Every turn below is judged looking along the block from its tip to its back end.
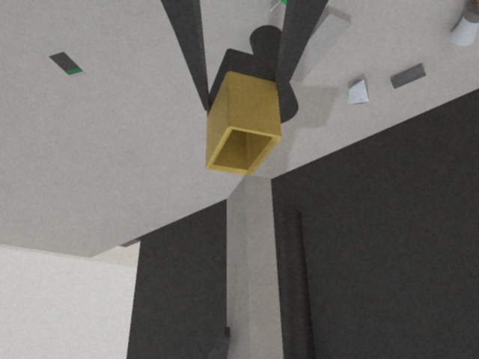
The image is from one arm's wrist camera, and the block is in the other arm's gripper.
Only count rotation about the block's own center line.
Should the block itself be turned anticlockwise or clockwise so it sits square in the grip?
Clockwise
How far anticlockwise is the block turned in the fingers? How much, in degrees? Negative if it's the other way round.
15
